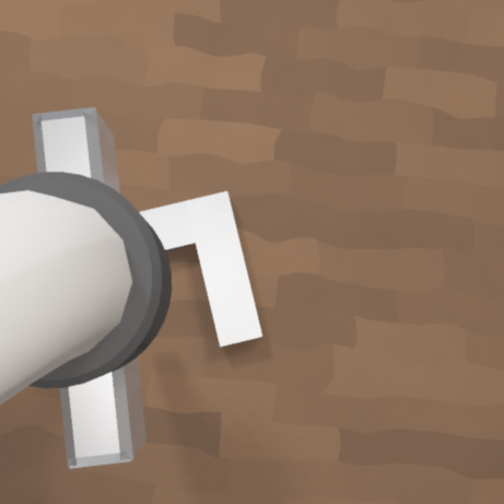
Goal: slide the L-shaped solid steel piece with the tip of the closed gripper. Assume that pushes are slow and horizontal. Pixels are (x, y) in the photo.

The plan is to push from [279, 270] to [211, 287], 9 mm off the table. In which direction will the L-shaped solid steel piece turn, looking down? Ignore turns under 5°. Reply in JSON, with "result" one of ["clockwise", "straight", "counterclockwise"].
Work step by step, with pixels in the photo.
In the photo, it goes mostly left.
The center of mass is at [207, 258].
The push's line passes below the center of mass.
Pushing left, below the center of mass, turns it clockwise.
Answer: {"result": "clockwise"}
